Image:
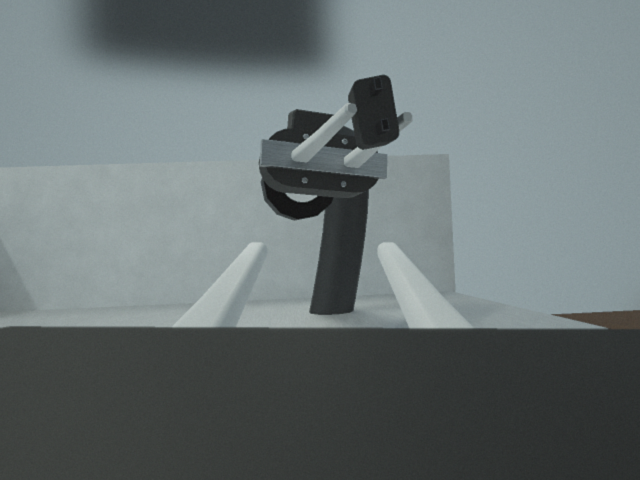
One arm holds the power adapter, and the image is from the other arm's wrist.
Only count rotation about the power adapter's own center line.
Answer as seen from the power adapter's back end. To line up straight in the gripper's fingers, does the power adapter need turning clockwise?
No
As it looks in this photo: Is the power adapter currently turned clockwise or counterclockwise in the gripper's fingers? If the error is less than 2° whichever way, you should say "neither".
Counterclockwise
